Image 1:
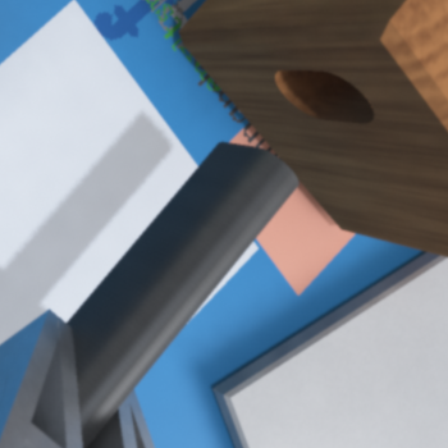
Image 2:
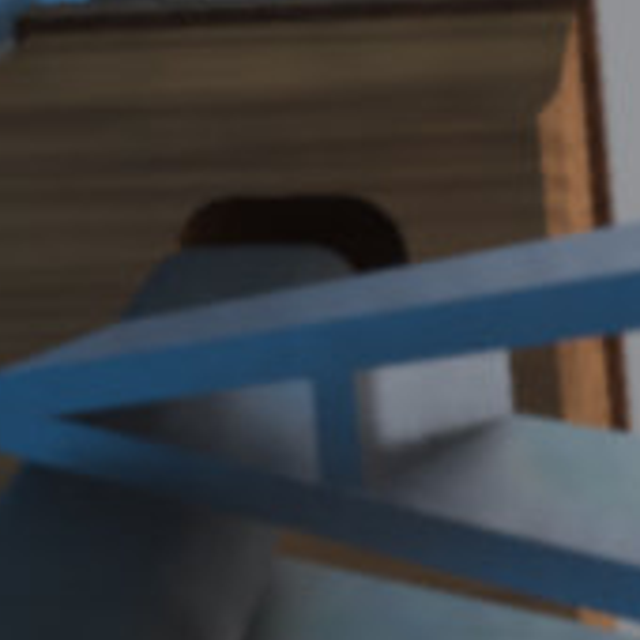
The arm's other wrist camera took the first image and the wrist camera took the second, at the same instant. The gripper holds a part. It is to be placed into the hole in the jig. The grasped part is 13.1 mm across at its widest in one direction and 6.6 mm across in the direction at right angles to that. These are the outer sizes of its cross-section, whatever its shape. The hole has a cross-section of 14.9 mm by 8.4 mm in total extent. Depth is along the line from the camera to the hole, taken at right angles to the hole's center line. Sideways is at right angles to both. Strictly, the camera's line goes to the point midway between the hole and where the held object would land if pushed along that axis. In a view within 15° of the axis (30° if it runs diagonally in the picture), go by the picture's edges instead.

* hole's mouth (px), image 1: [322, 96]
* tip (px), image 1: [256, 164]
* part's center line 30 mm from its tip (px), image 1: [82, 374]
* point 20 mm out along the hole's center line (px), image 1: [214, 228]
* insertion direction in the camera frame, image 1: [0.64, -0.74, 0.21]
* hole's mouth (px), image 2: [289, 260]
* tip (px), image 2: [252, 301]
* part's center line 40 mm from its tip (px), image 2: [118, 559]
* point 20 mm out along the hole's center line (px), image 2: [240, 360]
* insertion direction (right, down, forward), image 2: [0.25, -0.08, 0.96]
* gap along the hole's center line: 11.2 mm
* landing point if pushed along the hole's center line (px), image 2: [279, 249]
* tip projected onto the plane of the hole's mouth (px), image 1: [315, 91]
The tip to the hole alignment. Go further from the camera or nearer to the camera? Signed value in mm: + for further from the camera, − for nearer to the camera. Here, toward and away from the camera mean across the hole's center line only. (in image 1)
-0.1
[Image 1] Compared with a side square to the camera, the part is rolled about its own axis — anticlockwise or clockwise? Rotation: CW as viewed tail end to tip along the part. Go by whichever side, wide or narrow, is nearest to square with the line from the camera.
clockwise
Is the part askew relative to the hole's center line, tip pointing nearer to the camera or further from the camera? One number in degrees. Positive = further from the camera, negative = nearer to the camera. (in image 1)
0
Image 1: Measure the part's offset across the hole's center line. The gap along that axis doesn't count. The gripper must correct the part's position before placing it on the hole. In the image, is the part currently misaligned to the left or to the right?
To the left
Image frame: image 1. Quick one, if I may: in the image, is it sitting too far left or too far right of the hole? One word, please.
left
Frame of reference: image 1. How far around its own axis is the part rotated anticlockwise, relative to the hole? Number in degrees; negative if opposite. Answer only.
0
